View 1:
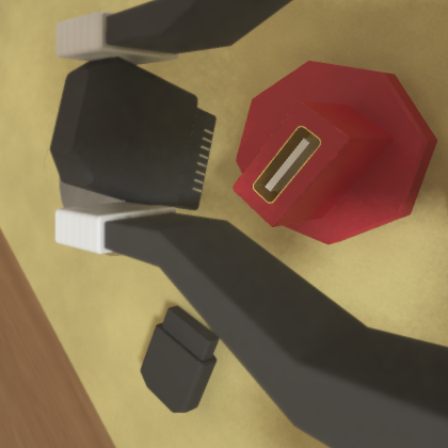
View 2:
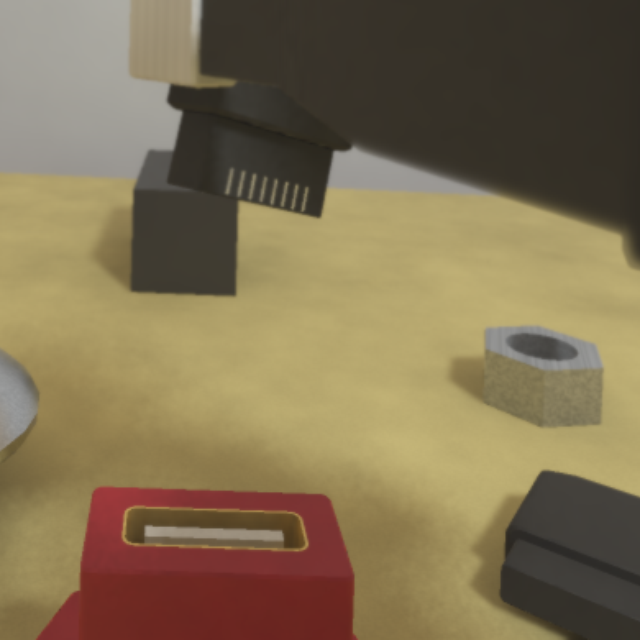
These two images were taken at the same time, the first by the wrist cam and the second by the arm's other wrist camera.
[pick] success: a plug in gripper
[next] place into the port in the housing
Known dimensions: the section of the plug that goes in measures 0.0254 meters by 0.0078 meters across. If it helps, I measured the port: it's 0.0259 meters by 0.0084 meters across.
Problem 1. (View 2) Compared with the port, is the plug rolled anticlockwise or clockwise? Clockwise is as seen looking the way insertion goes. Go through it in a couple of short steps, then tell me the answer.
Across its tip, its midline runs from (179, 186) to (305, 215)
Matched to the port, that would run from (160, 182) to (332, 221)
So it's rolled about 37° anticlockwise
Answer: anticlockwise
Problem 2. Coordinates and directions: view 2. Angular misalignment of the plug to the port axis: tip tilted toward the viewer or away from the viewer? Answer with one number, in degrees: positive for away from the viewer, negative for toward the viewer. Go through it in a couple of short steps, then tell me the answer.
If it were straight, the plug would be seen about 77° from end-on
It's seen about 90° from end-on
Its back end leans 90 - 77 = 13° away from the viewer, so its tip points toward the viewer
Answer: -13
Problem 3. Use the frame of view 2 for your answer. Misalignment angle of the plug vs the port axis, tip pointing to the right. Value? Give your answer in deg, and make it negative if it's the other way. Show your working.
Tip at (246, 201)
10 mm back along its center line: (260, 134)
If it were straight, that would be at (248, 133)
The difference has a component of 12.3 px to the right
At about 6.93 px/mm, that's 12.3 / 6.93 = 1.8 mm
Its back end leans asin(1.8 / 10) = 10° that way, so its tip points to the left
Answer: -10
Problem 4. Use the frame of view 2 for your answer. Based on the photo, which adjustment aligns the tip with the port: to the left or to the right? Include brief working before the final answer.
Tip at (246, 201), port at (214, 528)
Gap along the axis ≈ 48.5 mm
Pushed straight in, it lands at (236, 528)
Its miss has a component of 22.6 px to the right
Scale that way ≈ 6.84 px/mm
Offset = 22.6 / 6.84 = 3.3 mm
Answer: left
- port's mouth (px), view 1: (285, 165)
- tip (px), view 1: (195, 162)
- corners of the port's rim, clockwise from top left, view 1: (300, 125), (322, 141), (270, 204), (252, 187)
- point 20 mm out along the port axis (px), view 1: (249, 167)
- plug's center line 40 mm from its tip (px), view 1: (82, 117)
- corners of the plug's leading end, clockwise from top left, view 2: (162, 182), (286, 210), (324, 219), (198, 191)
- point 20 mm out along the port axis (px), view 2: (217, 394)
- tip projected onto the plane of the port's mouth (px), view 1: (291, 157)
